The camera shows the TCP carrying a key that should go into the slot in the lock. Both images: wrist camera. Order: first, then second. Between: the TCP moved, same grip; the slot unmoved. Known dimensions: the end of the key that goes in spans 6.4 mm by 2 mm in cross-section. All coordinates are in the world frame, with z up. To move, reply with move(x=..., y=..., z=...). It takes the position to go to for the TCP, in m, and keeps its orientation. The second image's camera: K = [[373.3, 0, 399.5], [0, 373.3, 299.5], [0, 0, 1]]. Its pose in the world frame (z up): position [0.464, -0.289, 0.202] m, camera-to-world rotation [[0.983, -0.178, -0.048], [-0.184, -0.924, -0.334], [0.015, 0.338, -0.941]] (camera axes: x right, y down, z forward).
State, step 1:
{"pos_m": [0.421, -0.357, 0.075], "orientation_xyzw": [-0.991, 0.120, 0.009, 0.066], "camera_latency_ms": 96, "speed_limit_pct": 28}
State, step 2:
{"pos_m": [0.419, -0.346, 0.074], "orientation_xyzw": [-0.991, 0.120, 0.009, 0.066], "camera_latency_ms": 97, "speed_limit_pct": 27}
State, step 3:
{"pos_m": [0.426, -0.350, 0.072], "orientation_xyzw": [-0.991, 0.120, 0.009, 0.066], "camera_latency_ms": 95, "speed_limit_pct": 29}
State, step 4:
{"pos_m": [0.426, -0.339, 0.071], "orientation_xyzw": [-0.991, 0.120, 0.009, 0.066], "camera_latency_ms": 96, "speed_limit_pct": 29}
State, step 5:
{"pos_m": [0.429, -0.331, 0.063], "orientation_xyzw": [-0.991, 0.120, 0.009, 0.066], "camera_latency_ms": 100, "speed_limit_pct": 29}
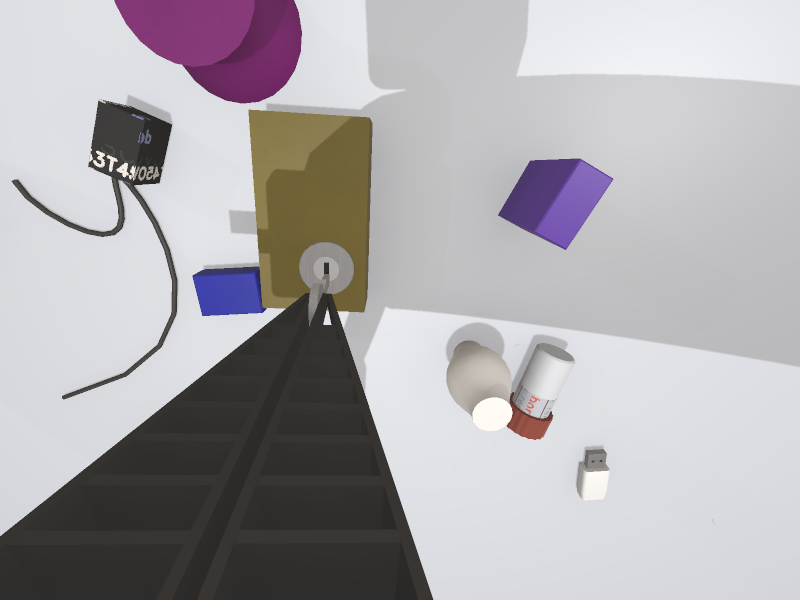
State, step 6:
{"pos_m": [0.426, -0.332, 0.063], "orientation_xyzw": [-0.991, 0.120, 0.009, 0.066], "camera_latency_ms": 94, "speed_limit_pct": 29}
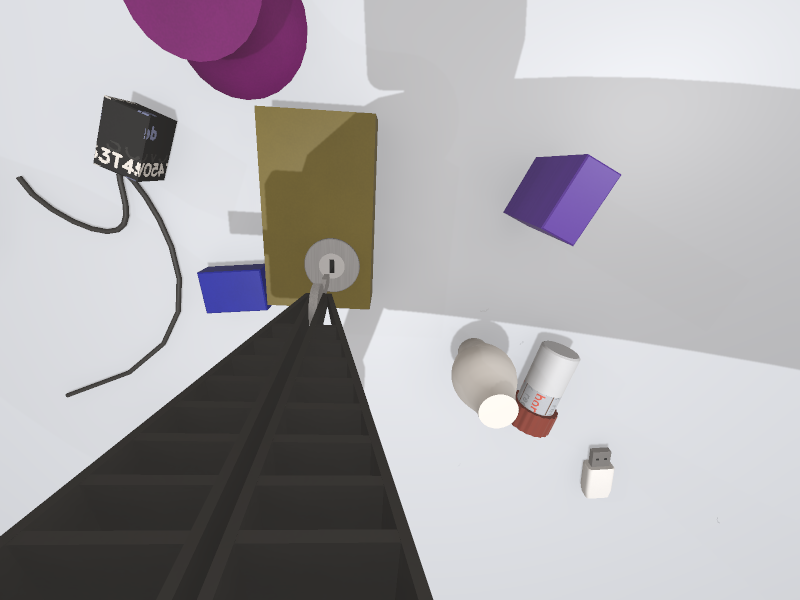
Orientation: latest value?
[-0.991, 0.120, 0.009, 0.066]
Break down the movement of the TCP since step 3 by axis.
[0.000, 0.018, -0.009]
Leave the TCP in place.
move(x=0.426, y=-0.332, z=0.063)
